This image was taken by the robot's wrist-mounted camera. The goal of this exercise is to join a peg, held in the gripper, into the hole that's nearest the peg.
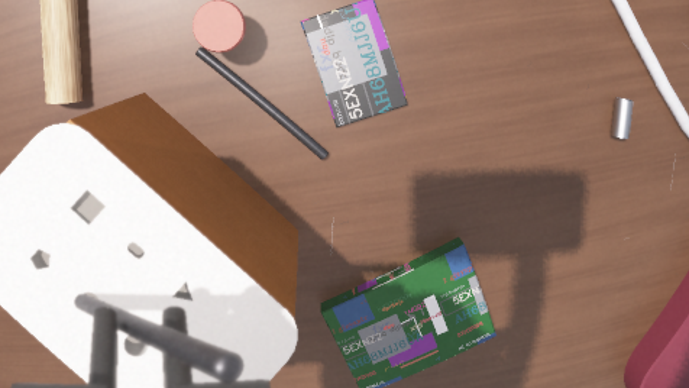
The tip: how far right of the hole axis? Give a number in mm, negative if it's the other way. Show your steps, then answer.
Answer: Tip at [81, 301], hole at [88, 302]
Gap along the axis ≈ 0.8 mm
Pushed straight in, it lands at [82, 301]
Its miss has a component of 6.2 px left
Scale that way ≈ 4.02 px/mm
Offset = 6.2 / 4.02 = 1.5 mm
Answer: -1.5
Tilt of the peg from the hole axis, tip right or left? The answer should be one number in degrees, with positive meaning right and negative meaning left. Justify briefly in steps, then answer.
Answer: Tip at [81, 301]
50 mm back along its center line: [175, 344]
If it were straight, that would be at [48, 348]
The difference has a component of 126.7 px right
At about 6.36 px/mm, that's 126.7 / 6.36 = 19.9 mm
Its tail end leans asin(19.9 / 50) = 23° that way, so its tip points left
Answer: -23
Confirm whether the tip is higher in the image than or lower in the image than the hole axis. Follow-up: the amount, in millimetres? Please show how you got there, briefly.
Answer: Tip at [81, 301], hole at [88, 302]
Gap along the axis ≈ 0.8 mm
Pushed straight in, it lands at [82, 301]
Its miss has a component of 1.8 px up in the image
Scale that way ≈ 3.97 px/mm
Offset = 1.8 / 3.97 = 0.5 mm
Answer: higher, 0.5 mm
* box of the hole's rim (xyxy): [77, 292, 99, 313]
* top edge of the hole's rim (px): [88, 291]
